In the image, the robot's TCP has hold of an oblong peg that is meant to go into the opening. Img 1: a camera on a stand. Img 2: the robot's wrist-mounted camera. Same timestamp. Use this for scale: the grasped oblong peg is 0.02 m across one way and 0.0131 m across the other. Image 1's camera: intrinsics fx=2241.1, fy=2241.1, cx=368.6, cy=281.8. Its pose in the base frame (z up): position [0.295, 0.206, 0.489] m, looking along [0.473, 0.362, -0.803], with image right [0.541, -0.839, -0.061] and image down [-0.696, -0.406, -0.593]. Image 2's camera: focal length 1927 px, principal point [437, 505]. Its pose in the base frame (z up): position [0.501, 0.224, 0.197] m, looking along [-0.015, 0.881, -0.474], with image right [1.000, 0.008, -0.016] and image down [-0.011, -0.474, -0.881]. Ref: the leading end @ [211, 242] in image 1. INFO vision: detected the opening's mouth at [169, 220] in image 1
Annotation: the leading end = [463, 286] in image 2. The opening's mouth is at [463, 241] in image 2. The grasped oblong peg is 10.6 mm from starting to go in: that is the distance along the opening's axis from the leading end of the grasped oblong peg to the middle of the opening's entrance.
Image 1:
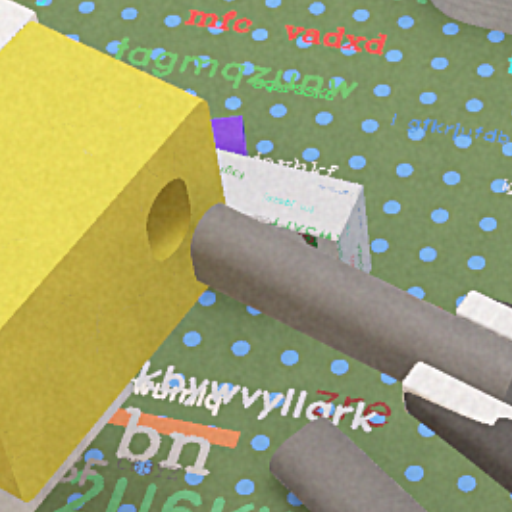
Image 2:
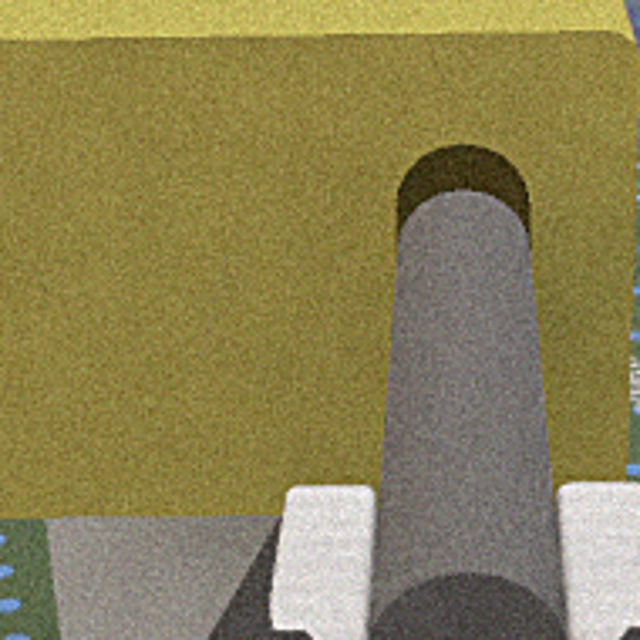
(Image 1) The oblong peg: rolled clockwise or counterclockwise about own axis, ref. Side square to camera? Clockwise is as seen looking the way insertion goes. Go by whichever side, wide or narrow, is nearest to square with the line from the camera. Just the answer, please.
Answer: clockwise
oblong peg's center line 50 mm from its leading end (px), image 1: [417, 343]
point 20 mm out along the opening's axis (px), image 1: [248, 258]
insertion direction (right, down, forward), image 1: [-0.84, -0.41, 0.36]
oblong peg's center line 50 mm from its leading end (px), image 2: [466, 529]
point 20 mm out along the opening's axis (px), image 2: [464, 315]
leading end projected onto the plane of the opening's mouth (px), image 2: [463, 248]
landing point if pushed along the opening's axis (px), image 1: [169, 222]
